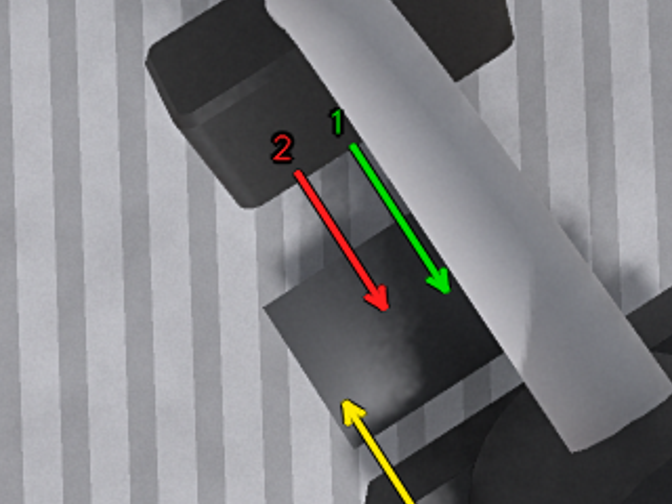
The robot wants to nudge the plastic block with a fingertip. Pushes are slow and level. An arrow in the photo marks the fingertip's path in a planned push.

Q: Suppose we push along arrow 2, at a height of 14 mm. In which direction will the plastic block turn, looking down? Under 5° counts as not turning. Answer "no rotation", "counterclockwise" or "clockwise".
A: no rotation
